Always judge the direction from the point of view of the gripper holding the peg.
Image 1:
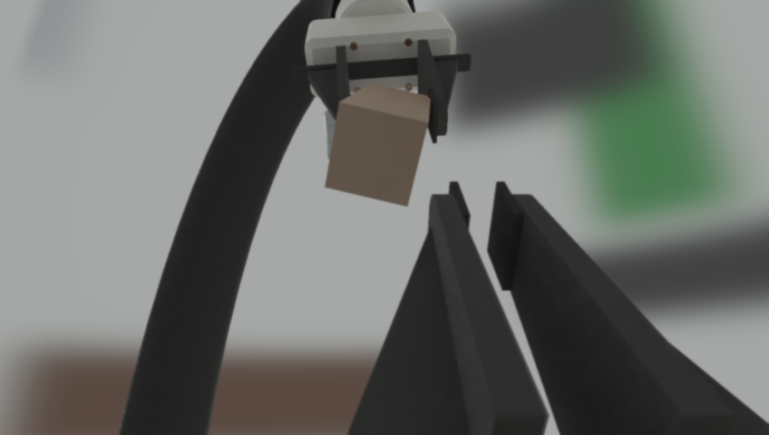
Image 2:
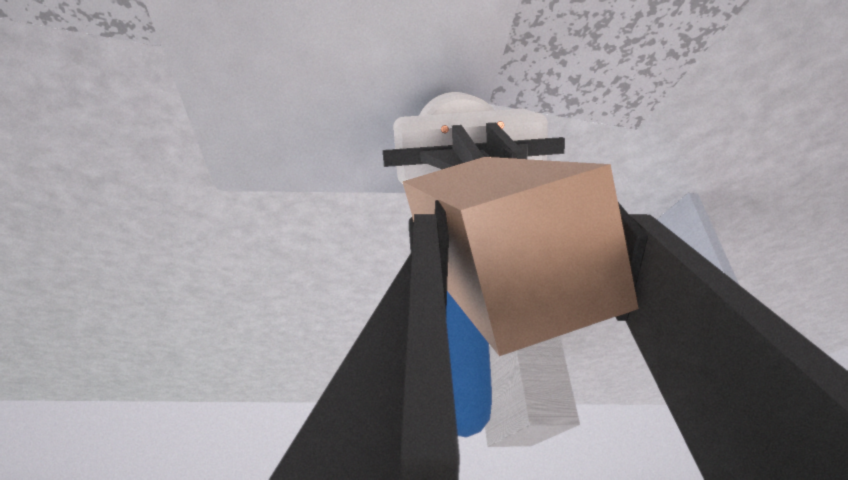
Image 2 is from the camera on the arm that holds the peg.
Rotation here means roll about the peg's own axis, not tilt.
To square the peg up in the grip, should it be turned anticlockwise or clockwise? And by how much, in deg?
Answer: Clockwise, 16 degrees
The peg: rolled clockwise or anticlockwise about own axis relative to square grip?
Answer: Anticlockwise
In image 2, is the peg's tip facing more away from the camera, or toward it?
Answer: Away
